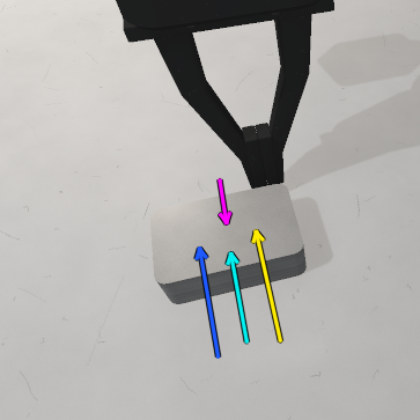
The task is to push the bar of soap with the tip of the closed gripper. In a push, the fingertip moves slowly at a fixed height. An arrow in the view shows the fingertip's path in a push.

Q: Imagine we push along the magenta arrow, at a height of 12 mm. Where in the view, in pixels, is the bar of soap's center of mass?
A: (229, 242)

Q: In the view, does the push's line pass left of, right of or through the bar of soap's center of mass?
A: Through it

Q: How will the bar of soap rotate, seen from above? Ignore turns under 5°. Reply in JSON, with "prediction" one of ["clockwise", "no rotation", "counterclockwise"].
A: {"prediction": "no rotation"}
